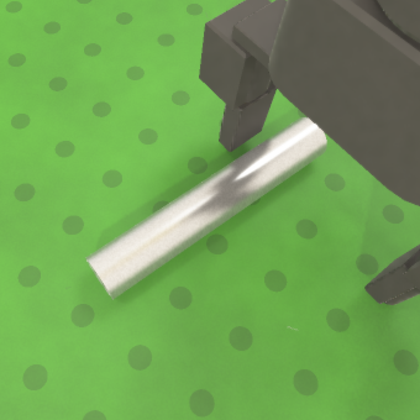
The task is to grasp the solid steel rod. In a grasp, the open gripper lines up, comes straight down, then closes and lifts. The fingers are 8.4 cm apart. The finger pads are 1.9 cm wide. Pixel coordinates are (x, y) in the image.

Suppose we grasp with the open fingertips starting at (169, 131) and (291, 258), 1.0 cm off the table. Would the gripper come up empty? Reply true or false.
false
